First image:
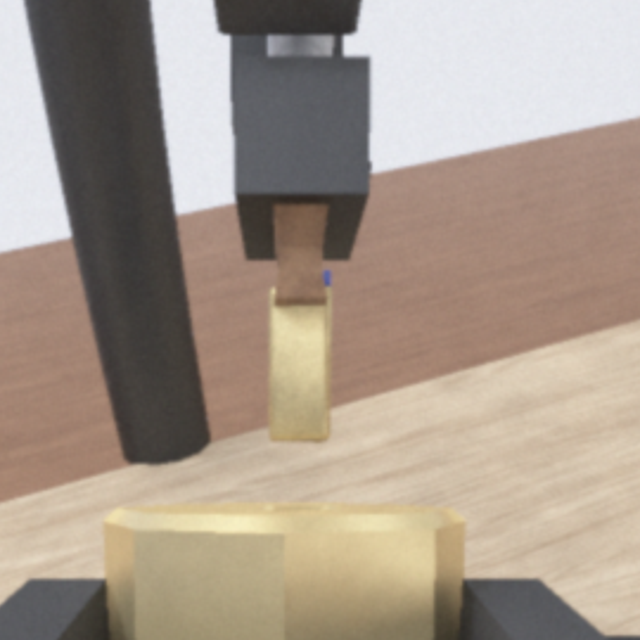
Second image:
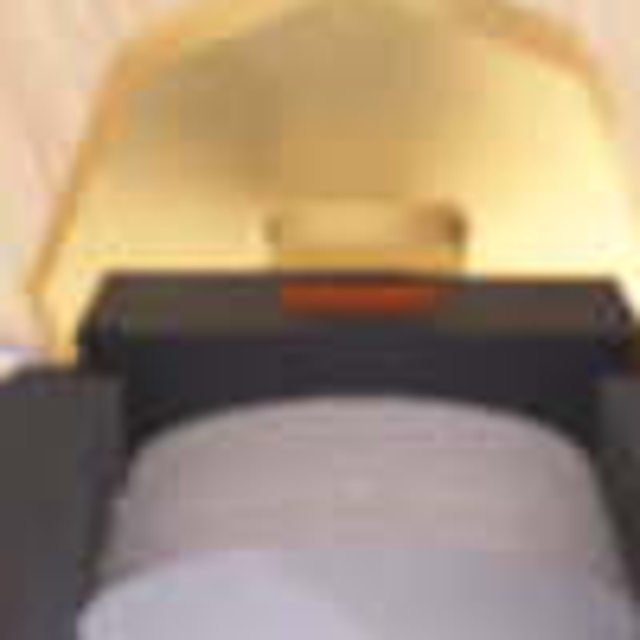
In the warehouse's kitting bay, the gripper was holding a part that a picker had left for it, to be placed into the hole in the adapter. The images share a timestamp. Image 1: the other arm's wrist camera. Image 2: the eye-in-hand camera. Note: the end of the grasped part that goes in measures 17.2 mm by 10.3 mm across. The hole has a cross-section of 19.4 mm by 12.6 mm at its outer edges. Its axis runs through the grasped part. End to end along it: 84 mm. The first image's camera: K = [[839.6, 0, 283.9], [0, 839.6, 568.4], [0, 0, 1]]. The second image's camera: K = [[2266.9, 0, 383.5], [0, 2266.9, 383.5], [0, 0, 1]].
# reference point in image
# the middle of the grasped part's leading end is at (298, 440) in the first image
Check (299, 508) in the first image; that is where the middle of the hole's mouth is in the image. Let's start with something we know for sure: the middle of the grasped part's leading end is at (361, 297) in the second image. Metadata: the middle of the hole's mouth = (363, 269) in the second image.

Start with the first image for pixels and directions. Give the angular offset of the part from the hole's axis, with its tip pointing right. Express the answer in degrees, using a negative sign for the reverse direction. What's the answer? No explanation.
0
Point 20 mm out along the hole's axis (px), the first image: (299, 392)
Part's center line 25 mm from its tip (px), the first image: (299, 293)
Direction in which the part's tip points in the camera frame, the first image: [0.00, 0.99, 0.11]
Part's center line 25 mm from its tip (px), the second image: (361, 366)
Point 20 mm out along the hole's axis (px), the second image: (364, 317)
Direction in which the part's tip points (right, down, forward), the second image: [-0.01, -0.26, 0.97]
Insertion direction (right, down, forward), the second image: [-0.02, -0.26, 0.97]
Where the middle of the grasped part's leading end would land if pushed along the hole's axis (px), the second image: (360, 270)
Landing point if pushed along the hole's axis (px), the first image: (298, 507)
